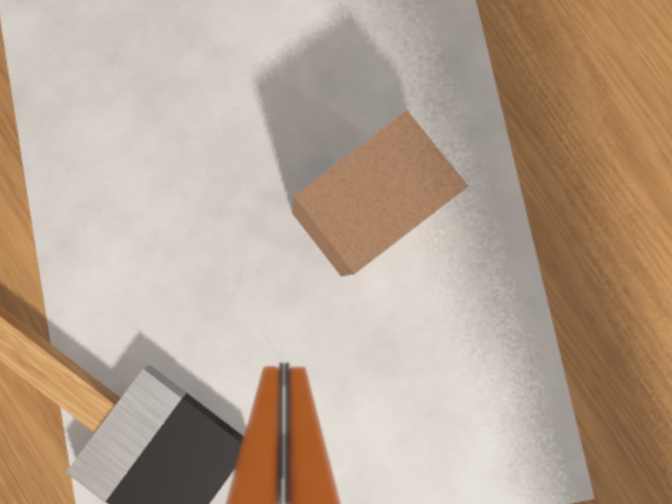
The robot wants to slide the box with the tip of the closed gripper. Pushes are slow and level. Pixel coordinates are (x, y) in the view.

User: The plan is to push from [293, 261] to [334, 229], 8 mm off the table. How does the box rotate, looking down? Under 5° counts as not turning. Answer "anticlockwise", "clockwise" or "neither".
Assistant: neither
